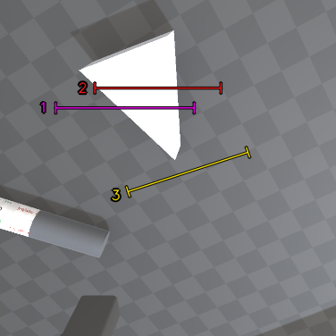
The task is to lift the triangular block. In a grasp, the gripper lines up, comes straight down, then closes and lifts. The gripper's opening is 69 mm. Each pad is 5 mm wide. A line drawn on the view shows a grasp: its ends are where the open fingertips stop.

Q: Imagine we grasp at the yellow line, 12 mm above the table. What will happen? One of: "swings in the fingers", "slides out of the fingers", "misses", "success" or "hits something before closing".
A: misses
